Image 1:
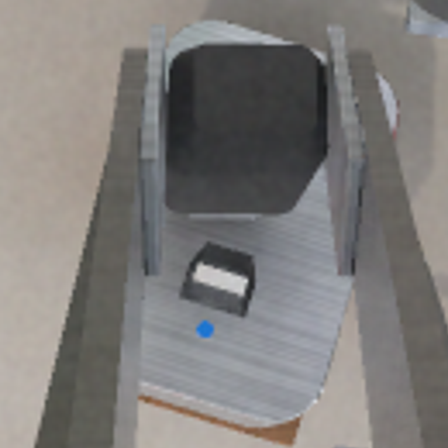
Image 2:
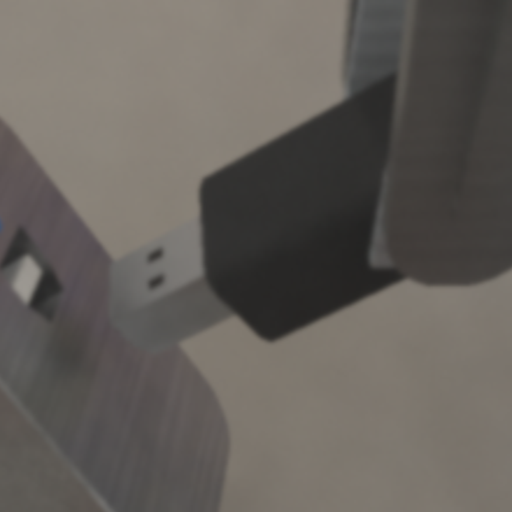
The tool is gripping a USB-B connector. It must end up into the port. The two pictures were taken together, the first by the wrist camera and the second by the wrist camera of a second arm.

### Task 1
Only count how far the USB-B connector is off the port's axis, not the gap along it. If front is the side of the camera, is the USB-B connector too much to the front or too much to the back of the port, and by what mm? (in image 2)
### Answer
Too much to the back, 7 mm.

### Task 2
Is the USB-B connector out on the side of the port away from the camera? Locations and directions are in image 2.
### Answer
Yes

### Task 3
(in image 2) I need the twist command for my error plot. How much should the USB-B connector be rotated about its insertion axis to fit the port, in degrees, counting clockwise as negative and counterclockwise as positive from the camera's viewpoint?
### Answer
-17°

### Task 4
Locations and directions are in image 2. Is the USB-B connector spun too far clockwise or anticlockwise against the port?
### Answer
anticlockwise

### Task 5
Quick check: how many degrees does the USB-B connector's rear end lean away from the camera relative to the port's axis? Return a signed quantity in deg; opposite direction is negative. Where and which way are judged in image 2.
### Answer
0
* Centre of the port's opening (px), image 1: (221, 278)
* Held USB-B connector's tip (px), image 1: (220, 189)
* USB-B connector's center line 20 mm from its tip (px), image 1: (236, 145)
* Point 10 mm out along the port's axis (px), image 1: (228, 264)
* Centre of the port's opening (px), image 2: (33, 276)
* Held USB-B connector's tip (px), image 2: (130, 314)
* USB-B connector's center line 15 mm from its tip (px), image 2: (260, 247)
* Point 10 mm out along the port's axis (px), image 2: (117, 230)
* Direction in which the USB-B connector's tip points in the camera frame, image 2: [-0.79, 0.40, 0.47]
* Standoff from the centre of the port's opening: 4 mm
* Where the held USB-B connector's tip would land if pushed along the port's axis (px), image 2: (99, 330)
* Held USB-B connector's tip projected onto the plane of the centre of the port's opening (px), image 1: (218, 197)
